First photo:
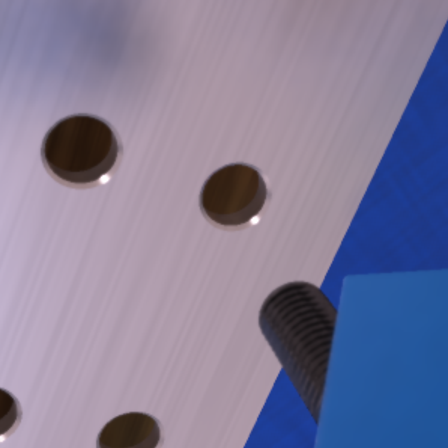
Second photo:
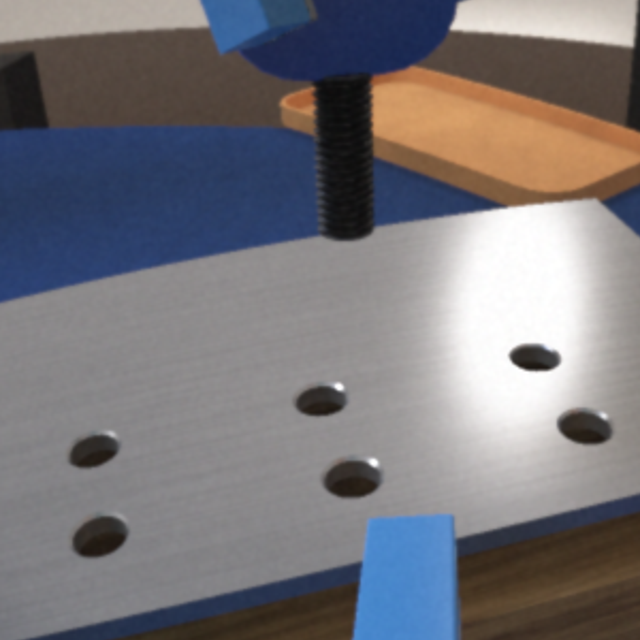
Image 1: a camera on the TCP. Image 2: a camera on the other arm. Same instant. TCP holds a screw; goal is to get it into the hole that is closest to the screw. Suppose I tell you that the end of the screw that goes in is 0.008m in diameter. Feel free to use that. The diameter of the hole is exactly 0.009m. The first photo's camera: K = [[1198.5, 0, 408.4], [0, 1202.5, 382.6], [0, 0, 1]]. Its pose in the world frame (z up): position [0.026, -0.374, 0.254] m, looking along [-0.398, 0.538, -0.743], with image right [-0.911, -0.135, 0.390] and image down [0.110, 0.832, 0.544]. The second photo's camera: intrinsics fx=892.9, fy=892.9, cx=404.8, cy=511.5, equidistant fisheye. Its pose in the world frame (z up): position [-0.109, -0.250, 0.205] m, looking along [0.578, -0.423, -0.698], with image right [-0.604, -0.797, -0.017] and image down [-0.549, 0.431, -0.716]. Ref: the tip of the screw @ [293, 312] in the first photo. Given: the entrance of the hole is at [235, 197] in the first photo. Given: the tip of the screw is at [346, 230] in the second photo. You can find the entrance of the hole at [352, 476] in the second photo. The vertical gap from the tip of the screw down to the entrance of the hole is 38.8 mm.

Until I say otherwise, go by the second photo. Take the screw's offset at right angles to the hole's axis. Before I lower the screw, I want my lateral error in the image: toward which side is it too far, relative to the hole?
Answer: The right.

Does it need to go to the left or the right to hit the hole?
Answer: left

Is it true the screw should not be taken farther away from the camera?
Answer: Yes

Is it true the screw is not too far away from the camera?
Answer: No

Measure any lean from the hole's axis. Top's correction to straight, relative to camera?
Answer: 2° toward the camera.

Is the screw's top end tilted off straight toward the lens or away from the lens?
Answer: Away from the lens, 2 degrees.
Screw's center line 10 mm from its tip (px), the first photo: [323, 359]
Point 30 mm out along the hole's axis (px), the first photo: [308, 308]
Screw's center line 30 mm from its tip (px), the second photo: [340, 16]
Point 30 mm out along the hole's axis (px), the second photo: [340, 312]
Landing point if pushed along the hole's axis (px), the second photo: [359, 446]
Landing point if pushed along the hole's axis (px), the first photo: [198, 163]

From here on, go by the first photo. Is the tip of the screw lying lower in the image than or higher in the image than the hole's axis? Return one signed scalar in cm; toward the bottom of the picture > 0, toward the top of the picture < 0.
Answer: -0.58

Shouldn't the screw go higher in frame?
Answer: No
